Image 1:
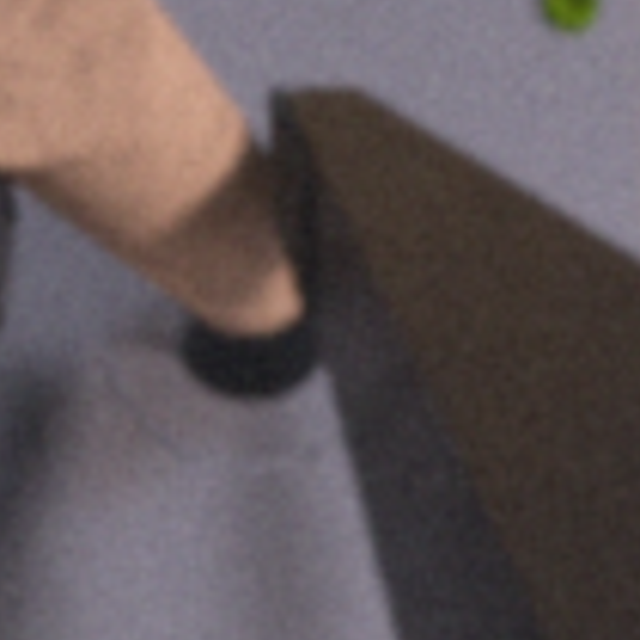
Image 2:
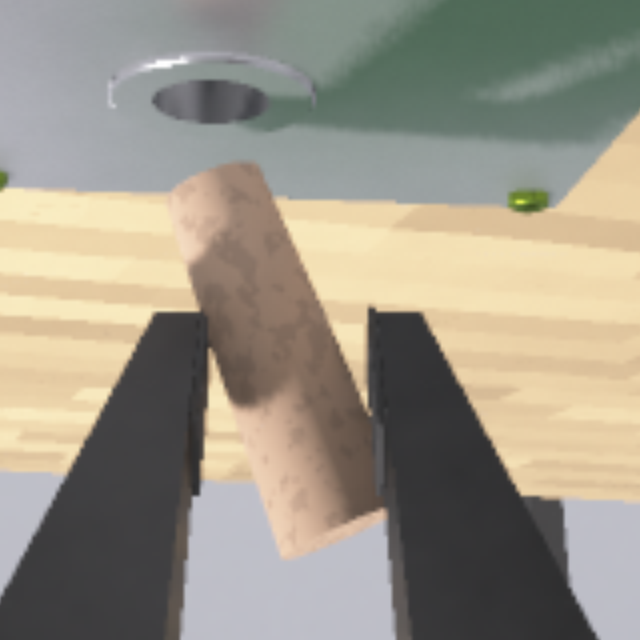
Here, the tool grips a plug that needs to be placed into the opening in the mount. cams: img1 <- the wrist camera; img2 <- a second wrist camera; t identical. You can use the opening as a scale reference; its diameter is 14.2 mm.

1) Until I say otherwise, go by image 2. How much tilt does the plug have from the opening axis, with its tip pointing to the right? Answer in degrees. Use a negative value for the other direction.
-22
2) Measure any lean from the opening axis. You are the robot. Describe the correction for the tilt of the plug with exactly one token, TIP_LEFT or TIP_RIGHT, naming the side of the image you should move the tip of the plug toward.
TIP_RIGHT
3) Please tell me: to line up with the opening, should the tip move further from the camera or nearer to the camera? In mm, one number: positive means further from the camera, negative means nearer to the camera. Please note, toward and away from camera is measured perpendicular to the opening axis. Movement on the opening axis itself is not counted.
-2
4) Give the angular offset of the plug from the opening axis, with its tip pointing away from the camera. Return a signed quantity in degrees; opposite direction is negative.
+1
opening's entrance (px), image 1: [251, 321]
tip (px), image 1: [253, 260]
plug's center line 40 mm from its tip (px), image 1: [43, 55]
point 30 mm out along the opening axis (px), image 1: [278, 185]
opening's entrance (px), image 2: [211, 102]
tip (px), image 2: [212, 185]
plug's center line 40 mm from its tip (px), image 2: [343, 528]
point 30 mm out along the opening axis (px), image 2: [204, 359]
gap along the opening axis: 10 mm
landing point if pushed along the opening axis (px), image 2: [215, 108]
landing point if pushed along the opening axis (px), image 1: [246, 299]
